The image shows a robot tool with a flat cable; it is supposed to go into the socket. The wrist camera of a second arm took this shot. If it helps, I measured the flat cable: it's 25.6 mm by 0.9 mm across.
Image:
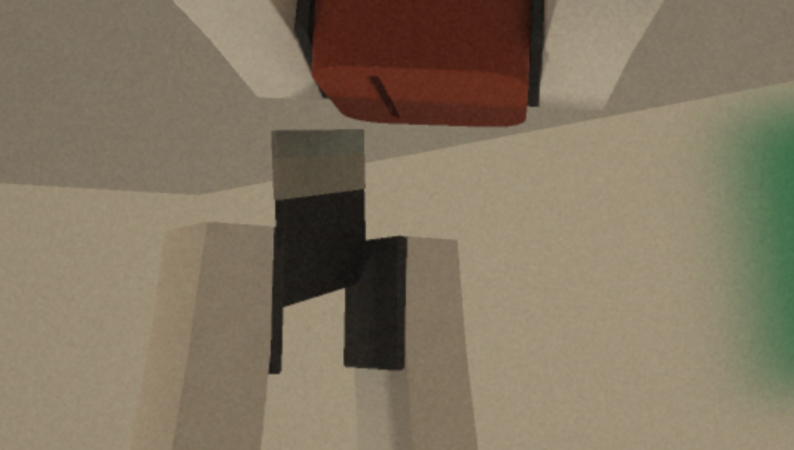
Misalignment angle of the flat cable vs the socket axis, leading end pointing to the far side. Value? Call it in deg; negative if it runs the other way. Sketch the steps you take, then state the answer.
If it were straight, the flat cable would be seen about 79° from end-on
It's seen about 90° from end-on
Its tail end leans 90 - 79 = 11° to the far side, so its leading end points to the near side
=> -11
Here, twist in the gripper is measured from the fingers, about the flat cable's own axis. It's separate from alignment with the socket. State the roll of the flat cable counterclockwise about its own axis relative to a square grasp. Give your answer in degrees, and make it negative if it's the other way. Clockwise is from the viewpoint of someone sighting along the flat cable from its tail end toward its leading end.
-32
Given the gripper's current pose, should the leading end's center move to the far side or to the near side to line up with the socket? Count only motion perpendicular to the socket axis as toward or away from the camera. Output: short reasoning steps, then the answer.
Leading end at (321, 129), socket at (385, 99)
Gap along the axis ≈ 2.8 mm
Pushed straight in, it lands at (322, 112)
Its miss has a component of 17.2 px to the far side
Scale that way ≈ 1.44 px/mm
Offset = 17.2 / 1.44 = 11.9 mm
=> Near side
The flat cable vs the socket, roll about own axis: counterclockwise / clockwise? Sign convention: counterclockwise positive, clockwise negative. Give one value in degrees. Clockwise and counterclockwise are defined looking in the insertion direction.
20
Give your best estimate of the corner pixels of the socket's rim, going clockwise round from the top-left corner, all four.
(367, 76), (377, 76), (400, 118), (392, 118)
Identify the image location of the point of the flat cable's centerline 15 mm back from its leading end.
(324, 225)
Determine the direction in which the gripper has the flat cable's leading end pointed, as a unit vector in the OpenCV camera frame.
[0.00, -0.99, -0.13]
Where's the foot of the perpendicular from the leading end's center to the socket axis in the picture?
(384, 118)
